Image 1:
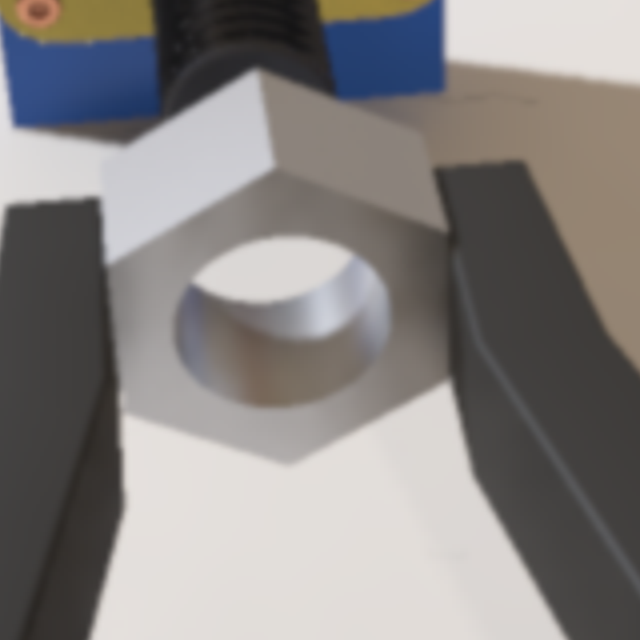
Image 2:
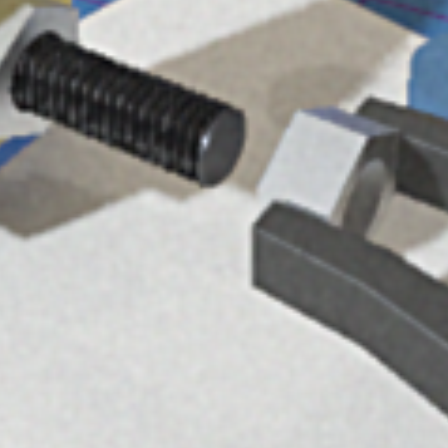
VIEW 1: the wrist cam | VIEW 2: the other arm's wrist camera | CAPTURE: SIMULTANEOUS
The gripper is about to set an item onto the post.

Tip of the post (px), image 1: x=251, y=123
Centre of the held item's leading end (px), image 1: x=265, y=220
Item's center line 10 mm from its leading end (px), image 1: x=277, y=296
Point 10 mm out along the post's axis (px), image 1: x=261, y=190
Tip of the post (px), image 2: x=225, y=149
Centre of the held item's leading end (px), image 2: x=294, y=177
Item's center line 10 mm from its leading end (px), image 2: x=344, y=198
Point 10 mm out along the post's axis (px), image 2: x=273, y=168
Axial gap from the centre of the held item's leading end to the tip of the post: 14.2 mm
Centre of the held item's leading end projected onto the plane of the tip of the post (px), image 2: x=225, y=149
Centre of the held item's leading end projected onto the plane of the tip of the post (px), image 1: x=251, y=124
